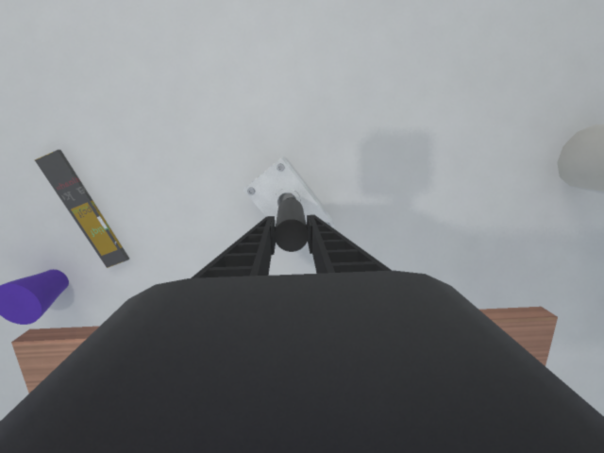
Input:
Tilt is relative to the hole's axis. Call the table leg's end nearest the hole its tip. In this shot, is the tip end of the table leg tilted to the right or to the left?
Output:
It's tilted to the left.
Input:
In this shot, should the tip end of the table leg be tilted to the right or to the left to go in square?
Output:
It should be tilted to the right.
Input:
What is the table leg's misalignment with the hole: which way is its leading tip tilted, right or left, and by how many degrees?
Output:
Left, 2 degrees
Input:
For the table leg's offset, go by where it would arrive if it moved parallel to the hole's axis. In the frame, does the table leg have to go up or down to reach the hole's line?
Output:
It has to go up in the frame.
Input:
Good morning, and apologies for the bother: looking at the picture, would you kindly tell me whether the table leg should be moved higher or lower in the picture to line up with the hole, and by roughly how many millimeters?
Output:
Higher, by 2 mm
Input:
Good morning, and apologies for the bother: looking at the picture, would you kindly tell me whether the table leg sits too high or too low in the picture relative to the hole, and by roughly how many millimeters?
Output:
Too low, by 2 mm
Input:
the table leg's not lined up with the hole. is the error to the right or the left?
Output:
to the right
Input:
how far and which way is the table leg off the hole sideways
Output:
3 mm right
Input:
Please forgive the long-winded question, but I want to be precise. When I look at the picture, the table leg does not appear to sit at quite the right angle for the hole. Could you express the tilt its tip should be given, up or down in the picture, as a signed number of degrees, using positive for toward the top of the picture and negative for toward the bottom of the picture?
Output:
+3°
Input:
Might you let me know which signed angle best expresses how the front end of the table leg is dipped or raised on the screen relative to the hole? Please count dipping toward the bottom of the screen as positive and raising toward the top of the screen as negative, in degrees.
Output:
+3°
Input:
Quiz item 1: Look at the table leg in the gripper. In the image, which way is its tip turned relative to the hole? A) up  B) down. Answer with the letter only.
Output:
B
